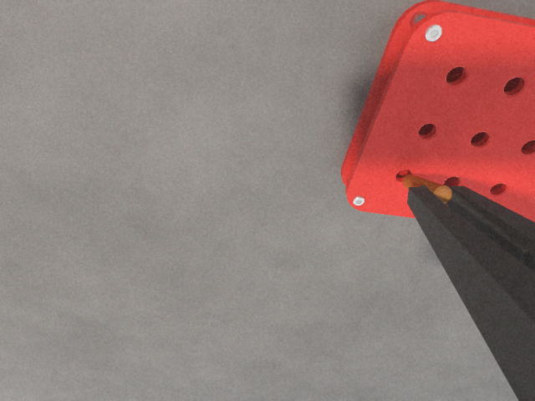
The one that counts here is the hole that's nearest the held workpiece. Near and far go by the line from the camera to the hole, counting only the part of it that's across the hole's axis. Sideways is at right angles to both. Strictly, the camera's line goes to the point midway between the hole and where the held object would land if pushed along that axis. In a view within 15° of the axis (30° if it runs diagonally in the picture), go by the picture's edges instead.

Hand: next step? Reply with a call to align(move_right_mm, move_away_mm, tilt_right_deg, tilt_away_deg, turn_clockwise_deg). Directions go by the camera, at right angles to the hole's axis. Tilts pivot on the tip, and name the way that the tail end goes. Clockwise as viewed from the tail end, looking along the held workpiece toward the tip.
align(-0.8, 0.0, -13, 27, 0)
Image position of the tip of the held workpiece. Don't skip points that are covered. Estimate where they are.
(409, 181)
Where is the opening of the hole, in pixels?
(404, 176)
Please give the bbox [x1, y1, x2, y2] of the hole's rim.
[396, 170, 412, 182]
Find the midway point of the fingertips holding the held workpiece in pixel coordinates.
(432, 192)
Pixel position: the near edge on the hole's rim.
(401, 171)
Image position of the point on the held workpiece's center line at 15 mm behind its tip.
(426, 188)
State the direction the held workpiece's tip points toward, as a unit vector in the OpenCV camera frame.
[0.05, -0.19, 0.98]
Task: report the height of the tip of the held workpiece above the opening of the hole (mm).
3.2
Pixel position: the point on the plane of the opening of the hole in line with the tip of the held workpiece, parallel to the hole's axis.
(406, 175)
